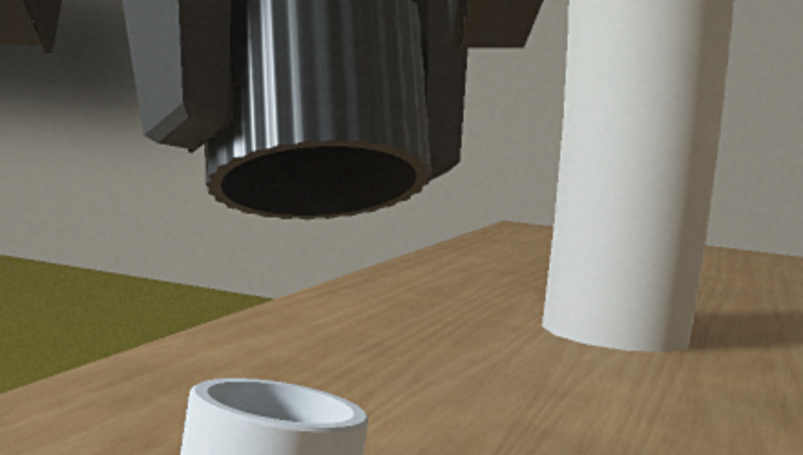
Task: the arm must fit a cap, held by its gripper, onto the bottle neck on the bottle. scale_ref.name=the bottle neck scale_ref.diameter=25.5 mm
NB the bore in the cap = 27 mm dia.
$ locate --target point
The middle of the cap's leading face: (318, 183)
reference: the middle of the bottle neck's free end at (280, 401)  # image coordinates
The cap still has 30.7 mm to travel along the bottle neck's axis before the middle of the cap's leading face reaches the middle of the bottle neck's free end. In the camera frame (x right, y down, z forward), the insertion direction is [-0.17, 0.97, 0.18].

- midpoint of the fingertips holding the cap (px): (310, 158)
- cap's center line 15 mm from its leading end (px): (313, 82)
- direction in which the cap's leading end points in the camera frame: [0.05, 0.98, -0.20]
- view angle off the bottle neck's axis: 77 degrees
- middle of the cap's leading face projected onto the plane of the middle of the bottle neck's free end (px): (283, 397)

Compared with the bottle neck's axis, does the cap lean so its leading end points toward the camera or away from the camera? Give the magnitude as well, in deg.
22 degrees toward

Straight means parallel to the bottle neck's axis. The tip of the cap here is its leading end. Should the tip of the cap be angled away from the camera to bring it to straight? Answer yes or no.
yes

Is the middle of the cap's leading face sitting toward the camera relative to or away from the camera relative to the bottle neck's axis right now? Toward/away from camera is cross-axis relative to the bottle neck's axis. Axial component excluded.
away

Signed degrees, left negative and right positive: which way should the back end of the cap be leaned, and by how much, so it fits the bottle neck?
+12°

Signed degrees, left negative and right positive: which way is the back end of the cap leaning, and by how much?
-12°

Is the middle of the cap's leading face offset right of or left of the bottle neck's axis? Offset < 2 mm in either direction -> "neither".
neither

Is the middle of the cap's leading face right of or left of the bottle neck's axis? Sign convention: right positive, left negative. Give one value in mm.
0
